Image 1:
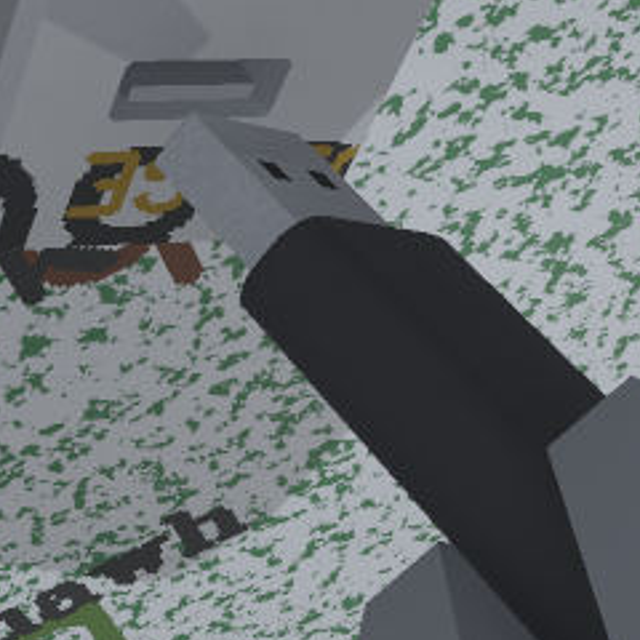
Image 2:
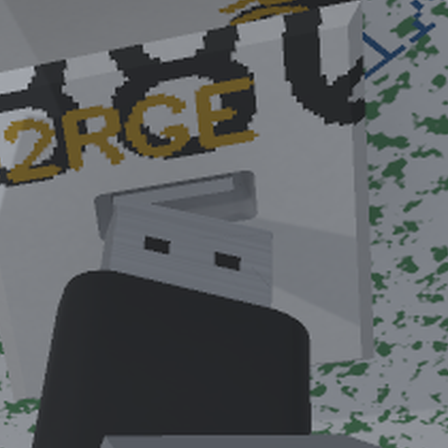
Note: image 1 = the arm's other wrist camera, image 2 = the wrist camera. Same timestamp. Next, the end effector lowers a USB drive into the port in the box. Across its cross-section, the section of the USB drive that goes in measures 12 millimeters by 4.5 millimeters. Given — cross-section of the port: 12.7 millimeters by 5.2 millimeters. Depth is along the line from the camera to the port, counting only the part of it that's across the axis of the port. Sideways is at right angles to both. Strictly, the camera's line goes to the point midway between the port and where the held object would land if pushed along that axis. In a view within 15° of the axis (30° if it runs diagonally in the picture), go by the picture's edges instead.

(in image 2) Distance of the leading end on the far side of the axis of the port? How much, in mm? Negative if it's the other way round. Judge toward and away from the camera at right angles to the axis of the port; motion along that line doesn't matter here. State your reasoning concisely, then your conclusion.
Image 2: leading end at (186, 232), port at (174, 206)
Image 1: leading end at (225, 146), port at (200, 89)
Let g be the gap along the axis, d the offset away from image 2's camera, and s the offset to the right in image 2
s ≈ 0.3 mm
In image 2 it looks 2.4 mm out along the axis: 0.58 g + 0.81 d = 2.4
In image 1 it looks 4.2 mm out along the axis: 0.74 g - 0.55 d - 0.39 s = 4.2
Solving: g = 5.2 mm, d = -0.8 mm
Answer: -0.8
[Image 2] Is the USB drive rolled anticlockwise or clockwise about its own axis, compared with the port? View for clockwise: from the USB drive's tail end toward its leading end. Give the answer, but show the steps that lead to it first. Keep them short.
Across its leading end, its midline runs from (112, 215) to (264, 250)
Matched to the port, that would run from (110, 235) to (268, 229)
So it's rolled about 21° clockwise
Answer: clockwise
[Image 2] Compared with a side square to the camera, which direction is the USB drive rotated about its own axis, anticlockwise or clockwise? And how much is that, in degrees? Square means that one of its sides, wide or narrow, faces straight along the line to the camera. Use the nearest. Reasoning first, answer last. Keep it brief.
Across its leading end, its midline runs from (112, 215) to (264, 250)
Square to the camera, that would run from (109, 227) to (267, 237)
So it's rolled about 12° clockwise
Answer: clockwise, 12°
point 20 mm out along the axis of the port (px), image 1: (336, 293)
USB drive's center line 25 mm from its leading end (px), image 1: (484, 417)
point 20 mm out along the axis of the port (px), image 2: (220, 352)
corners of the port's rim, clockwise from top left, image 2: (93, 195), (253, 168), (258, 218), (100, 242)
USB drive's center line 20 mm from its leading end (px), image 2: (172, 391)
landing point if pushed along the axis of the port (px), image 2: (176, 198)
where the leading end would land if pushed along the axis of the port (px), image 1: (194, 99)
